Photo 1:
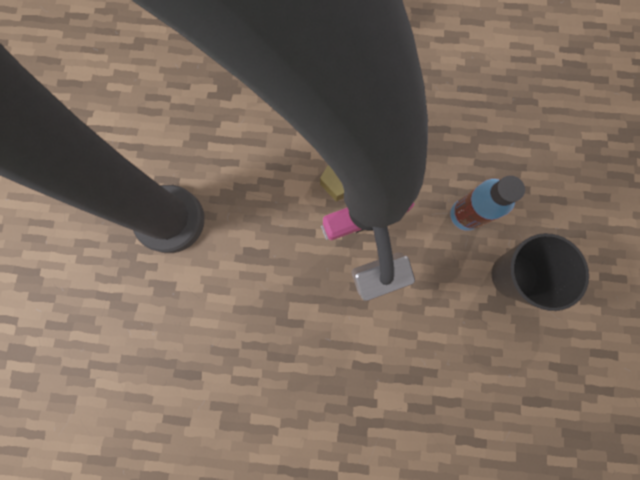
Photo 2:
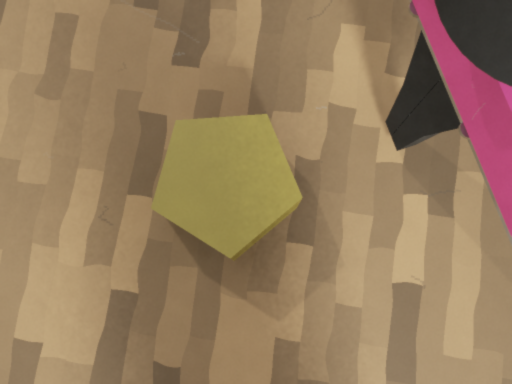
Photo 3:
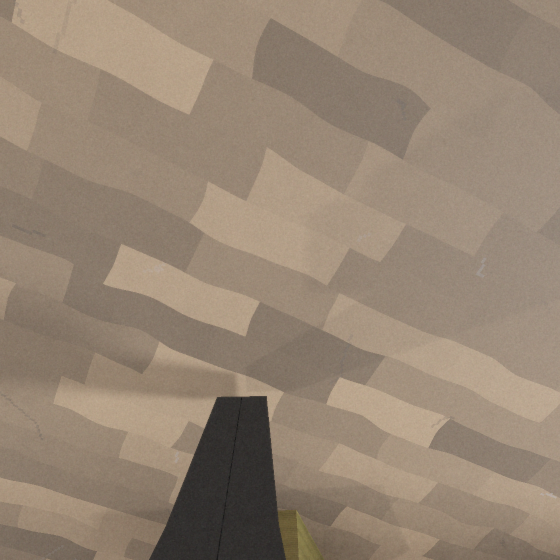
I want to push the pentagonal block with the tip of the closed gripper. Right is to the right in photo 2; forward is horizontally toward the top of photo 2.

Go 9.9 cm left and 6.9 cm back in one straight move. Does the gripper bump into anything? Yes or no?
Yes
